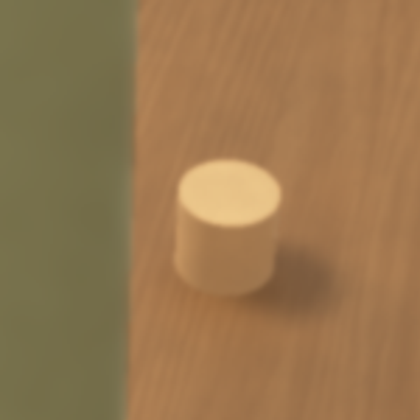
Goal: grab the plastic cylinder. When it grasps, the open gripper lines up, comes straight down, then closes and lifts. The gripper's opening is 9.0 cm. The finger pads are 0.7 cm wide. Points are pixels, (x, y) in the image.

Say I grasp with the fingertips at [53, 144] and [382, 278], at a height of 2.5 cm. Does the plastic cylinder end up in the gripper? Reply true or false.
false
